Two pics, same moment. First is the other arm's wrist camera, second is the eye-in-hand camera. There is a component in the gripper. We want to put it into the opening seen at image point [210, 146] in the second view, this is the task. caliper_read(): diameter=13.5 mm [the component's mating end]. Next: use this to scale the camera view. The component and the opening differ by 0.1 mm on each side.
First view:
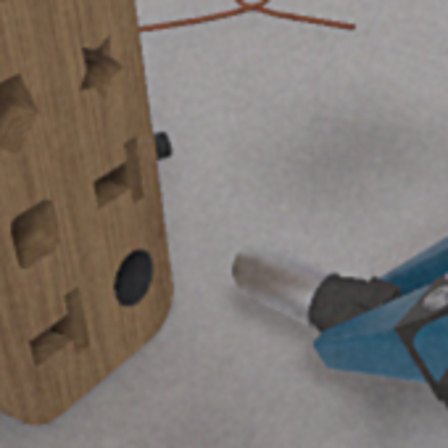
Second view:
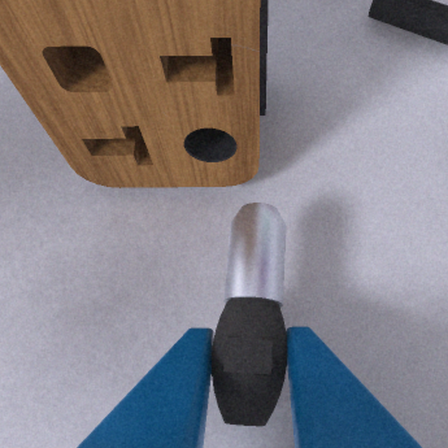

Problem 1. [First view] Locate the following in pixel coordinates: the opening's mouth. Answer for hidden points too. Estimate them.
[134, 278]

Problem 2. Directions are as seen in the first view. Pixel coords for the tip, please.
[244, 262]

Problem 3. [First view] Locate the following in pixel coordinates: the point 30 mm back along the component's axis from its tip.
[350, 312]

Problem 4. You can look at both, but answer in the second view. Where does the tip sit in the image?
[259, 211]

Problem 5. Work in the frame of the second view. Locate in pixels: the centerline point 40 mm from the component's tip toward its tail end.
[247, 380]

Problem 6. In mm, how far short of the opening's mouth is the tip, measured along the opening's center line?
23 mm

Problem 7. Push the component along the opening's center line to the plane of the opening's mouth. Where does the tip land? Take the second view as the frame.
[258, 135]

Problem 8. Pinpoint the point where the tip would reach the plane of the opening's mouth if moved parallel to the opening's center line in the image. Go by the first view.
[166, 237]

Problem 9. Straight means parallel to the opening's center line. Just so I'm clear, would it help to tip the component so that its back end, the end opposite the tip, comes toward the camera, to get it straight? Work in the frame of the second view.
Yes

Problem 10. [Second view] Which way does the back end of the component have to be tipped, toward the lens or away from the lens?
Toward the lens

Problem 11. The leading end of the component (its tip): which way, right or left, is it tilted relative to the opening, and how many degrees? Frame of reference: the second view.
Right, 4°

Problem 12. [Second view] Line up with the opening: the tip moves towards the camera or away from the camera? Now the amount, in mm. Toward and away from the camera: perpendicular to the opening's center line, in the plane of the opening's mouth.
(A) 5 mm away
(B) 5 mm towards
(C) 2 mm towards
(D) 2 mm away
A

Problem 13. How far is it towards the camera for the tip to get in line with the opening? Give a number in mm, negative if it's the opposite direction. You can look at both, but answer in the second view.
-5

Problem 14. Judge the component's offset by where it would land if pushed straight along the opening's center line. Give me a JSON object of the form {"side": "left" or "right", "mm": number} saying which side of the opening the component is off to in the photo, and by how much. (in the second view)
{"side": "right", "mm": 13}

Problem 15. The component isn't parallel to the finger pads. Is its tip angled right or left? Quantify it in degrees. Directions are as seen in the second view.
right, 4°
